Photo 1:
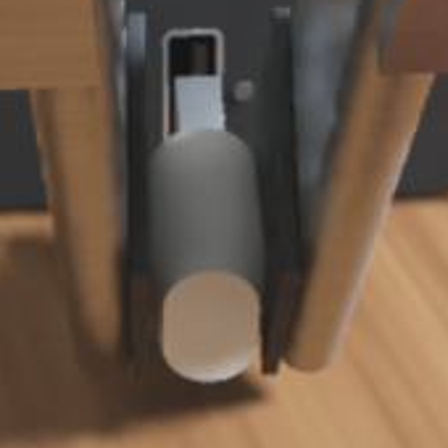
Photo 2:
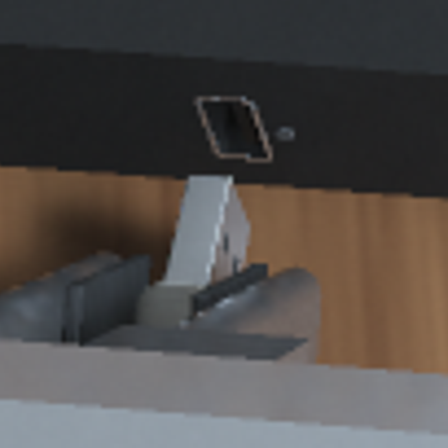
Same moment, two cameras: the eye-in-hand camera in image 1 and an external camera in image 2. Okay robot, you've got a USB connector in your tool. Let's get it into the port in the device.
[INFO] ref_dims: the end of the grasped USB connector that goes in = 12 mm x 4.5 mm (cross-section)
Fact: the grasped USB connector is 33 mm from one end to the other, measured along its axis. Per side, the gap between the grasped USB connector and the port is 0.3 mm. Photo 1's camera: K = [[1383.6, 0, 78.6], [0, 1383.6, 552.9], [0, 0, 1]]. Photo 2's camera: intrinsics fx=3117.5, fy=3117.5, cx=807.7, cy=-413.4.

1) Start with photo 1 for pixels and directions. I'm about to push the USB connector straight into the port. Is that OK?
Yes. It's lined up and straight, so guide it straight in.
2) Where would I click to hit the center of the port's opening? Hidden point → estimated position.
(192, 91)
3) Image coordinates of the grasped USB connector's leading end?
(196, 130)
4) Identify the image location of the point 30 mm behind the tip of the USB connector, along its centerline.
(208, 304)
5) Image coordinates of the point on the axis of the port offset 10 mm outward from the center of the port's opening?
(195, 139)
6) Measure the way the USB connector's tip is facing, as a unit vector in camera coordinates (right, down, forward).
[0.02, -0.72, 0.69]
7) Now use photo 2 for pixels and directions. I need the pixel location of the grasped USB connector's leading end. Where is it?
(220, 200)
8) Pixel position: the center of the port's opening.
(234, 128)
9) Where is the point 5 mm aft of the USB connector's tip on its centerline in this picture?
(210, 246)
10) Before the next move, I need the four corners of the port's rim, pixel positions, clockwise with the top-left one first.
(198, 98), (248, 102), (269, 158), (220, 154)
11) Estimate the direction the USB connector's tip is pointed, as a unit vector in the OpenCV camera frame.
[0.09, -0.80, 0.59]
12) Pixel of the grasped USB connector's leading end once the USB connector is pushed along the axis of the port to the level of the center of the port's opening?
(235, 129)
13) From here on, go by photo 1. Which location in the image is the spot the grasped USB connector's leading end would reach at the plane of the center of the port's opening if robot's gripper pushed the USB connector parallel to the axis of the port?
(193, 92)
